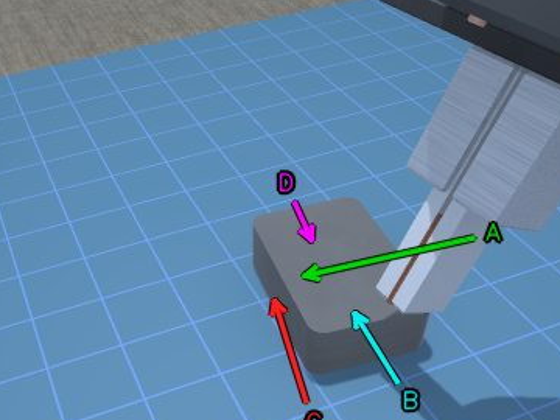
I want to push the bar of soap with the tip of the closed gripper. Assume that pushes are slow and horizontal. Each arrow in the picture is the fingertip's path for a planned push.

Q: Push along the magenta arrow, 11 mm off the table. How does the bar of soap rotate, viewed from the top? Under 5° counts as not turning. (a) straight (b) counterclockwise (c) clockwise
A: a
